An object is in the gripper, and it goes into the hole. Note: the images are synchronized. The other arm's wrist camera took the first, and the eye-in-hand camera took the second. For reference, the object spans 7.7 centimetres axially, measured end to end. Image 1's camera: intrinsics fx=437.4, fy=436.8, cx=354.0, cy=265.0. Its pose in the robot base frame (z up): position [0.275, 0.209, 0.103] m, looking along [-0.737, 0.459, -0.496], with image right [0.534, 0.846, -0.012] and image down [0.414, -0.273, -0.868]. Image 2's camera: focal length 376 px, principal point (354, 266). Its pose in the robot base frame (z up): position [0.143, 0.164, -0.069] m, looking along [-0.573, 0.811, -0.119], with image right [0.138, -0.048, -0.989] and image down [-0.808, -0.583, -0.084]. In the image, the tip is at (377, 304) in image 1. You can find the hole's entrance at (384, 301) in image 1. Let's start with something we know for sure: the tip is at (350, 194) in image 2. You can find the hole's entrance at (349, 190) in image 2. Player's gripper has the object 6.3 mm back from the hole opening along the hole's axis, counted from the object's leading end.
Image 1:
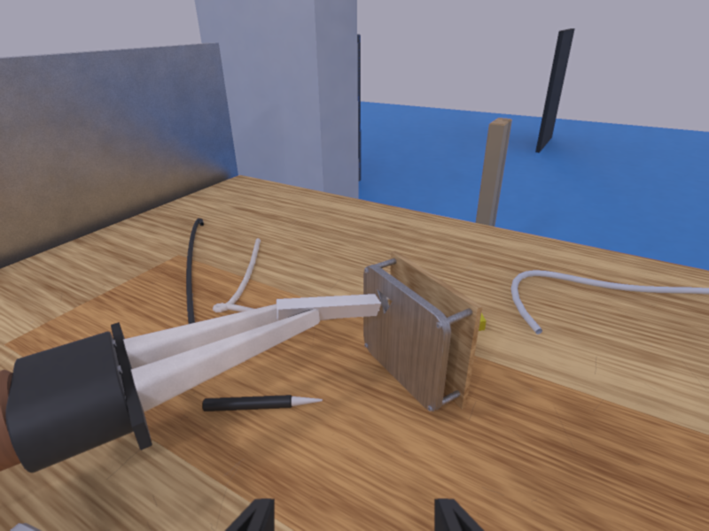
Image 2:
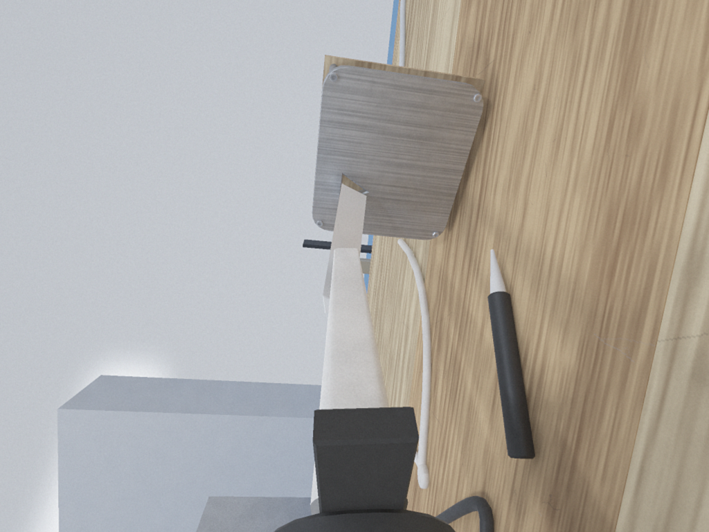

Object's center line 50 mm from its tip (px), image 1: (313, 308)
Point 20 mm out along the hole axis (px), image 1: (362, 310)
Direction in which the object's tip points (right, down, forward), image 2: [0.10, -0.81, 0.58]
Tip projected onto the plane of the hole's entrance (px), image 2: (349, 189)
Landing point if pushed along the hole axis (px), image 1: (384, 301)
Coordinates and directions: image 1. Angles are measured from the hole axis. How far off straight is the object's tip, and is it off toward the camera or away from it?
11°, toward the camera
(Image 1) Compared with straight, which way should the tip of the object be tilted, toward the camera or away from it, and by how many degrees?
Away from the camera, 11°
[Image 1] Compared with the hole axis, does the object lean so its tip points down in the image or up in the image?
Down
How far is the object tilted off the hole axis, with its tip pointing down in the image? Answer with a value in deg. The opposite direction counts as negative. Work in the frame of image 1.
17
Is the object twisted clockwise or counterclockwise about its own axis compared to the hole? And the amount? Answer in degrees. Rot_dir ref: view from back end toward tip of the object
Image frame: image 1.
Counterclockwise, 7°
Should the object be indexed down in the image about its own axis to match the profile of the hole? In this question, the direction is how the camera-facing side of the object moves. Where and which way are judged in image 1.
Yes
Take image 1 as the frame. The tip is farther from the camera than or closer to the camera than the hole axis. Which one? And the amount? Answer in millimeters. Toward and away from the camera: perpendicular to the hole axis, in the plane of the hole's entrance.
0 mm
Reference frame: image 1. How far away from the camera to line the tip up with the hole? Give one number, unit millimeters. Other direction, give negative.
0
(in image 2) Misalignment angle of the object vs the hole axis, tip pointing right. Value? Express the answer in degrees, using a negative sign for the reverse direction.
9
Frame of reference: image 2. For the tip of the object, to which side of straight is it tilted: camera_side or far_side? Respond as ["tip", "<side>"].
["tip", "camera_side"]
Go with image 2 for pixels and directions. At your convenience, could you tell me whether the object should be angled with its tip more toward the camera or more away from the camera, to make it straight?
Away
